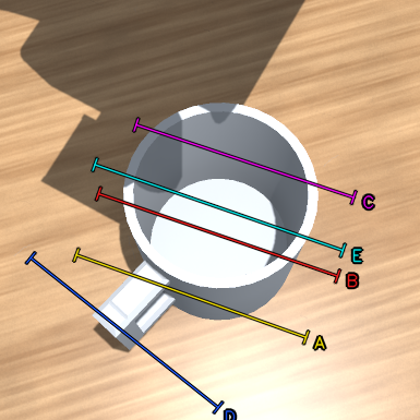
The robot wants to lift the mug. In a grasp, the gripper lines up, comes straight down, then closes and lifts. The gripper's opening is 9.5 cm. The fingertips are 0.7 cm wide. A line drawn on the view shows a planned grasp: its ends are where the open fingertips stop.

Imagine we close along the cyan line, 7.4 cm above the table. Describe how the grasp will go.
It's held firmly, and lifts cleanly.
